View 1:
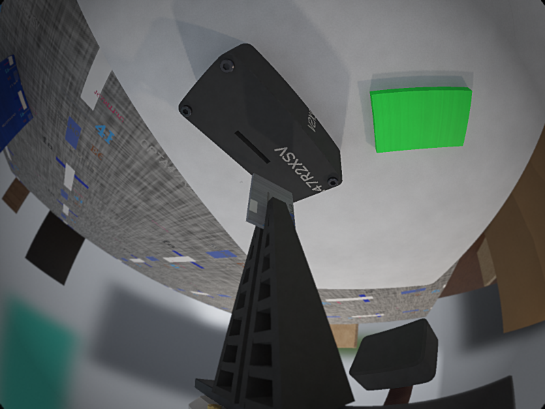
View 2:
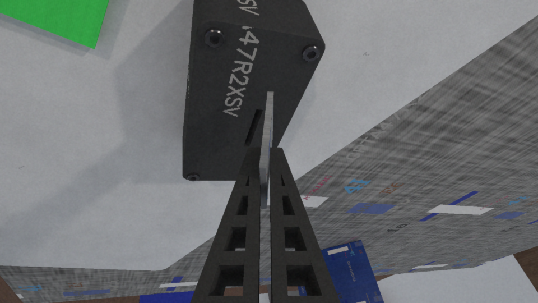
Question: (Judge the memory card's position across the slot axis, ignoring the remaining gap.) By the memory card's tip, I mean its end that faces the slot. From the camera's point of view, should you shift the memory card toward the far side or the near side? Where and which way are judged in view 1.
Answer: The near side

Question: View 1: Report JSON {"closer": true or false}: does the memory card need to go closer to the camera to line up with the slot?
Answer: {"closer": true}

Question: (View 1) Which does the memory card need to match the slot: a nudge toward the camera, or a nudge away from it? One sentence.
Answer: It needs a nudge toward the camera.

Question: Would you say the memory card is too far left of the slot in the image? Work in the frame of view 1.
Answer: No

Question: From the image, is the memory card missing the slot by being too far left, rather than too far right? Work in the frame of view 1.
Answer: No

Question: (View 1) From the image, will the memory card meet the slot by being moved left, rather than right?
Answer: Yes

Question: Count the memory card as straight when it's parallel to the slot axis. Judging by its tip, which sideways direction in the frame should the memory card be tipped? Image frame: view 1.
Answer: Right

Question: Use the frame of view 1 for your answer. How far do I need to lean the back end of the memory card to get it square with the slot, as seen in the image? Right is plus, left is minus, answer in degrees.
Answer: -7°

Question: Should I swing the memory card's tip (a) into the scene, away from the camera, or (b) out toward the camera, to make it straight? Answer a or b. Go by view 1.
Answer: b

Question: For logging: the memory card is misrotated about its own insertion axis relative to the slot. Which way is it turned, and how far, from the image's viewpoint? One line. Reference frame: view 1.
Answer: counterclockwise 16 degrees

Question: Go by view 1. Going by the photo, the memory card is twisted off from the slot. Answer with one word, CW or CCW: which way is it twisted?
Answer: CCW

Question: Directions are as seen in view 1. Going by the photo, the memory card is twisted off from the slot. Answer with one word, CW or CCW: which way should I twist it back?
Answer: CW
